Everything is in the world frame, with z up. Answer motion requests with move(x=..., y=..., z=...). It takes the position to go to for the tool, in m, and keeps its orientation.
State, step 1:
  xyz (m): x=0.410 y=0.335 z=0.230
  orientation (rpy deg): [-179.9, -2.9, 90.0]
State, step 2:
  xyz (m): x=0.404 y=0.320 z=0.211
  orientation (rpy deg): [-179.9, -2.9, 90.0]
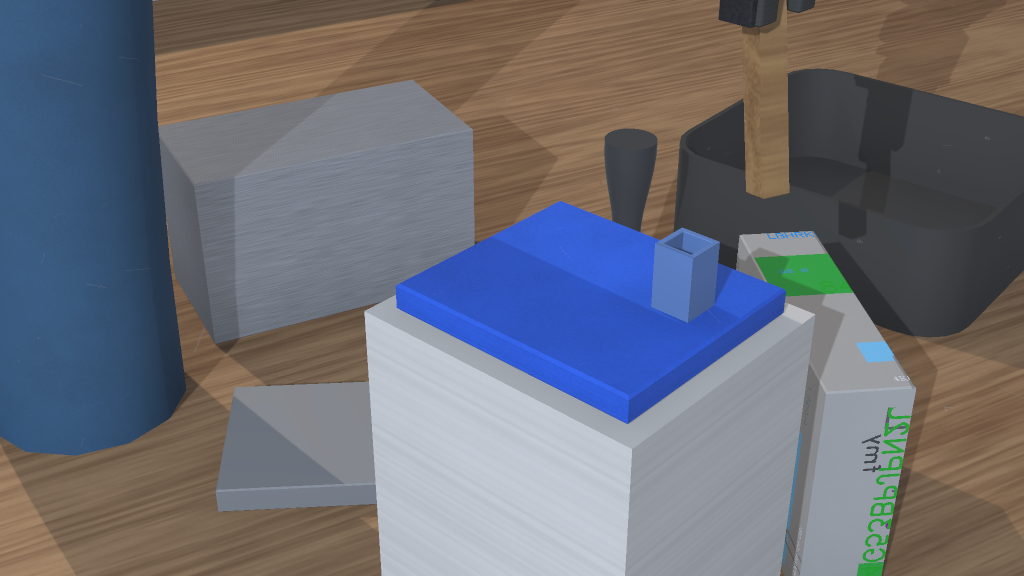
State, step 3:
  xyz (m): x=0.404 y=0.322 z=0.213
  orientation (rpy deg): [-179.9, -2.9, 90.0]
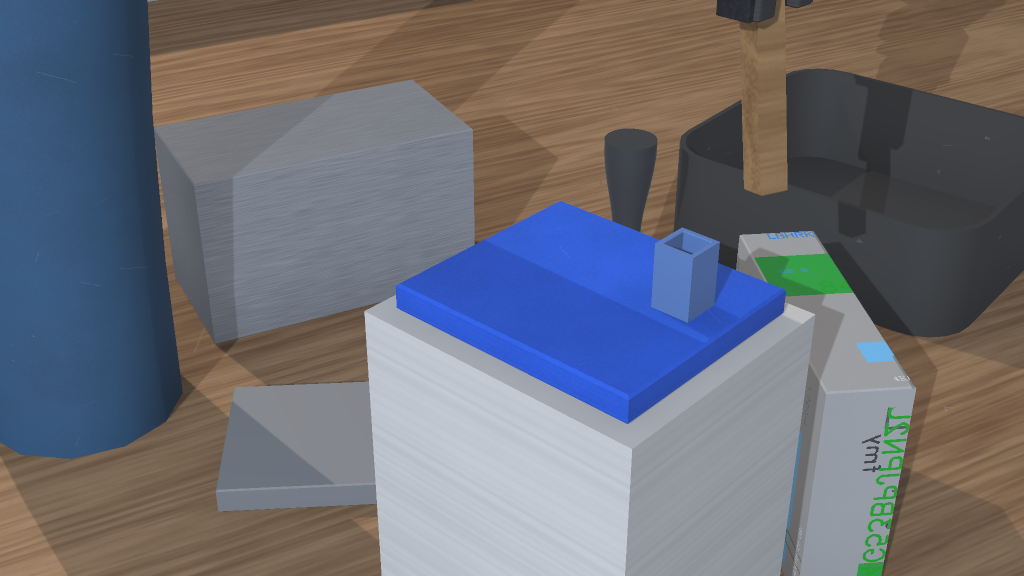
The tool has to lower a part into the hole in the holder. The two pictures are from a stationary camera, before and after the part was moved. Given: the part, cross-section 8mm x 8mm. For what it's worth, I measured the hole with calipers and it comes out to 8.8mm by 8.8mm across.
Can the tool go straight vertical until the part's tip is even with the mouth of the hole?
move(x=0.404, y=0.322, z=0.202)
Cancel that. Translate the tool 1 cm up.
move(x=0.404, y=0.322, z=0.223)
